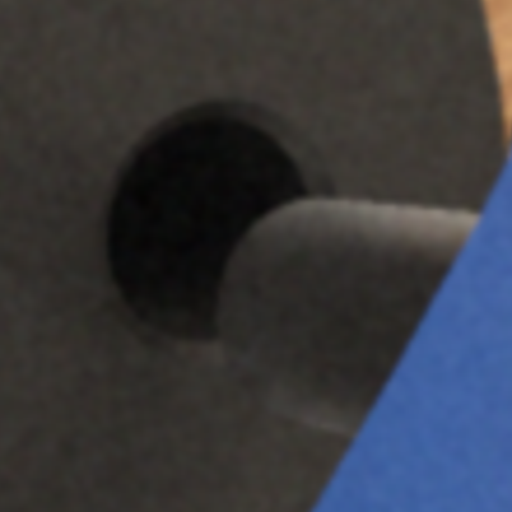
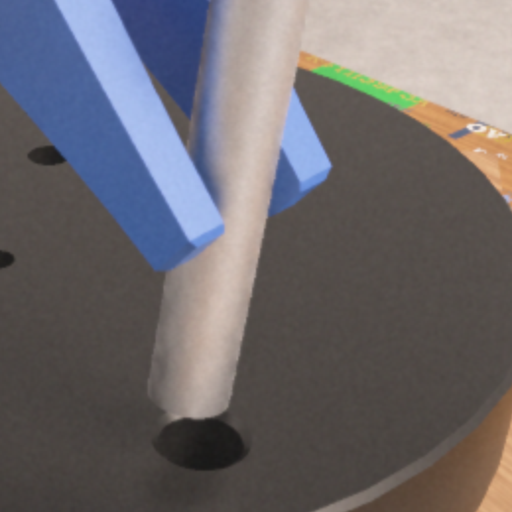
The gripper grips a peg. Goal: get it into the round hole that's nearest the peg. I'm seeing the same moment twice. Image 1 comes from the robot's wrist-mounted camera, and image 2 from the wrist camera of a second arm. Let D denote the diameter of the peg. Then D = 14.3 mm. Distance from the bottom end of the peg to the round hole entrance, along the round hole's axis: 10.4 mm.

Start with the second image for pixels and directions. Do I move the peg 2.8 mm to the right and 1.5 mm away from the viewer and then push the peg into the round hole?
No. Swing the peg's rear end 5° to the left and 6° toward the viewer, pivoting on its leading end. Then make that move, and guide it straight in.
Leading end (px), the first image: (321, 310)
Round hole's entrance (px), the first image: (224, 234)
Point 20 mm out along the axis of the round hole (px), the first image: (408, 294)
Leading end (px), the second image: (188, 395)
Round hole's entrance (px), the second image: (201, 437)
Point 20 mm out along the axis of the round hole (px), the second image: (208, 346)
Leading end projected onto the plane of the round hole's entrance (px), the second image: (185, 441)
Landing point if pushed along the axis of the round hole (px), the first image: (231, 279)
